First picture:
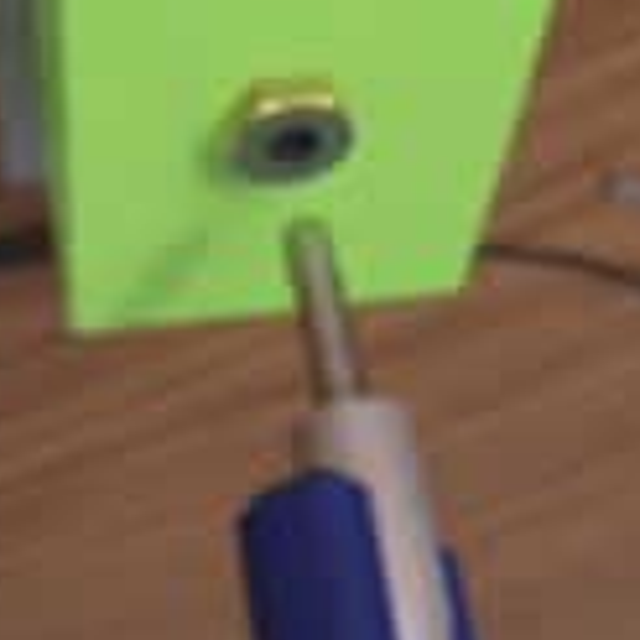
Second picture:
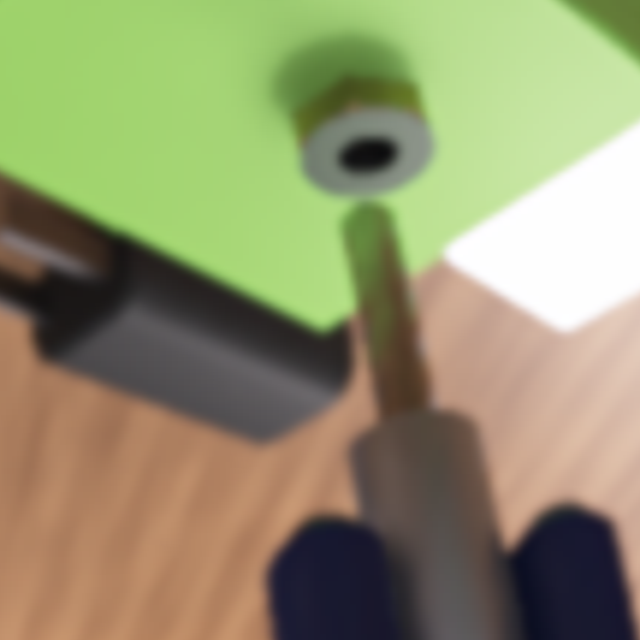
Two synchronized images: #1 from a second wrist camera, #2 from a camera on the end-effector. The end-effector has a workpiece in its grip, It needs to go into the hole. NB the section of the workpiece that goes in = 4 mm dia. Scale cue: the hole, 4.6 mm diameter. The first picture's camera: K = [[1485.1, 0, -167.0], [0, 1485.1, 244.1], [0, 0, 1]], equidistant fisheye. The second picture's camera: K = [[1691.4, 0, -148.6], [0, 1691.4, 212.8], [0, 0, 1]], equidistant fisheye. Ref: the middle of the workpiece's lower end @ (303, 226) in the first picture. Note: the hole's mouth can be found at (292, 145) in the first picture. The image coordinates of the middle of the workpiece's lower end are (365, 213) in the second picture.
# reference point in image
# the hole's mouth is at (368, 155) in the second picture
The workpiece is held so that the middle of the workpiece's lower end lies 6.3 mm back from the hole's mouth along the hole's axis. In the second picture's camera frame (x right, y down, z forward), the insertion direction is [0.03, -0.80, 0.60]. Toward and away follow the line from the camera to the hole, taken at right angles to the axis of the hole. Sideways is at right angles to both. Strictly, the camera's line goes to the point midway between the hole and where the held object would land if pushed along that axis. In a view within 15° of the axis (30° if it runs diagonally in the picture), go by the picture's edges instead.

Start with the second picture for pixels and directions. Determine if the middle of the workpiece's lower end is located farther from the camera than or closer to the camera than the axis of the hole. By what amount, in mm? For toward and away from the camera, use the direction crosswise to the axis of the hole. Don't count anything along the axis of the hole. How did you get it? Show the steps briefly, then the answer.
The second picture: tip at (365, 213), hole at (368, 155)
The first picture: tip at (303, 226), hole at (292, 145)
Let g be the gap along the axis, d the offset away from the second picture's camera, and s the offset to the right in the second picture
s ≈ -0.9 mm
In the second picture it looks 3.8 mm out along the axis: 0.79 g + 0.61 d = 3.8
In the first picture it looks 6.2 mm out along the axis: 0.8 g - 0.39 d - 0.46 s = 6.2
Solving: g = 6.3 mm, d = -1.9 mm
=> 1.9 mm closer
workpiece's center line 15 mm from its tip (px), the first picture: (340, 394)
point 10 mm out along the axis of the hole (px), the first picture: (319, 250)
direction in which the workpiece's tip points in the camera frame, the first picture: [0.00, -0.80, 0.60]
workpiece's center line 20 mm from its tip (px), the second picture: (419, 471)
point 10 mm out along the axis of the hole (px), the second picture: (390, 269)
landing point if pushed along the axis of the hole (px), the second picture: (352, 141)
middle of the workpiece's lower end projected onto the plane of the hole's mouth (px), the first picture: (287, 162)
